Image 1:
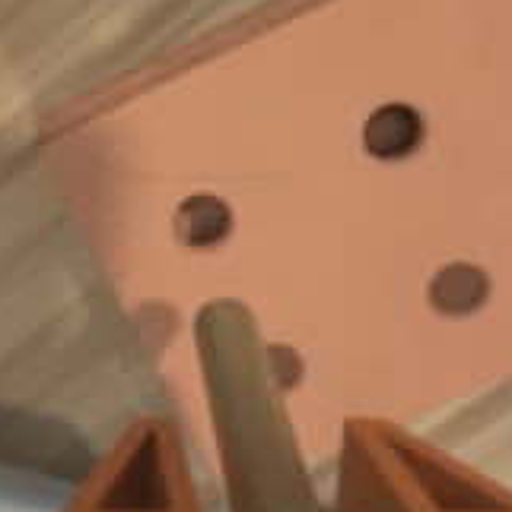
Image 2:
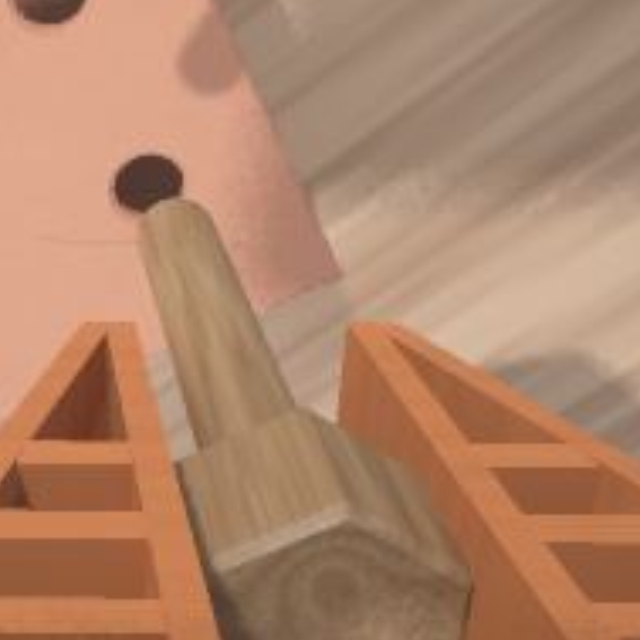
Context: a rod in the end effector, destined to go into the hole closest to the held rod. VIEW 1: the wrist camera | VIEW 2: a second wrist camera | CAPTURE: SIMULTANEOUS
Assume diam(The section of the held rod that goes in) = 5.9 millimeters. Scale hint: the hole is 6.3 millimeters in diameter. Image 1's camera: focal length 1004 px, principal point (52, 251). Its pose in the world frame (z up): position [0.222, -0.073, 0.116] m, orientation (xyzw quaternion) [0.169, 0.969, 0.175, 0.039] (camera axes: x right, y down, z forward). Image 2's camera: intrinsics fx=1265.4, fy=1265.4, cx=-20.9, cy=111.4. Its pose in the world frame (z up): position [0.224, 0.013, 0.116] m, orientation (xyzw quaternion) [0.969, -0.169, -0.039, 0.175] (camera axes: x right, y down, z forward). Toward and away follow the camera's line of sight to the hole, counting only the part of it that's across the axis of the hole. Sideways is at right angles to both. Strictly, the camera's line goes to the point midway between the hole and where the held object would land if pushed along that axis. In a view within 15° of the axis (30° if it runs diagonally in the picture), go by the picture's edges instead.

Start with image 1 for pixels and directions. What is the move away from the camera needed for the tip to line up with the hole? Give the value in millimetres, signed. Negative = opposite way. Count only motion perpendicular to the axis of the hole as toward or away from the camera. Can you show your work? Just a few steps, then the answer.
Image 1: tip at (224, 325), hole at (201, 223)
Image 2: tip at (175, 234), hole at (150, 190)
Let g be the gap along the axis, d the offset away from image 1's camera, and s the offset to the right in image 1
s ≈ -1.3 mm
In image 1 it looks 9.7 mm out along the axis: 0.35 g + 0.94 d + 0.02 s = 9.7
In image 2 it looks 3.7 mm out along the axis: 0.42 g - 0.9 d + 0.08 s = 3.7
Solving: g = 17.4 mm, d = 3.9 mm
So: -3.9

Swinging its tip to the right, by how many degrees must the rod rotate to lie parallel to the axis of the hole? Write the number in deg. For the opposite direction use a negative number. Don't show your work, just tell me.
-2

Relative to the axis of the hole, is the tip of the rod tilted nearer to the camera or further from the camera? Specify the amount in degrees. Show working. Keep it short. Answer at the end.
If it were straight, the rod would be seen about 26° from end-on
It's seen about 28° from end-on
Its tail end leans 28 - 26 = 2° further from the camera, so its tip points nearer to the camera
So: 2° nearer

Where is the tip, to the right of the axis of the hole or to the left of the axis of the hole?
left

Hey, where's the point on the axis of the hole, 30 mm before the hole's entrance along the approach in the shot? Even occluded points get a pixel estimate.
(247, 344)

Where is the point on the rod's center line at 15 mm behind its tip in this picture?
(248, 412)

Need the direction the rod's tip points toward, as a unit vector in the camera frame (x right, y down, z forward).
[0.03, -0.39, 0.92]

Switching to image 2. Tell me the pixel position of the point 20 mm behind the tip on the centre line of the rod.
(225, 370)

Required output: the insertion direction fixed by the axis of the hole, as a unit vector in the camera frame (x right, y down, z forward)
[0.02, -0.35, 0.94]

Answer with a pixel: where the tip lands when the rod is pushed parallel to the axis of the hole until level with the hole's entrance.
(150, 146)

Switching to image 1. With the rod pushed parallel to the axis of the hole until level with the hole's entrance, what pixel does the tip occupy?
(201, 259)
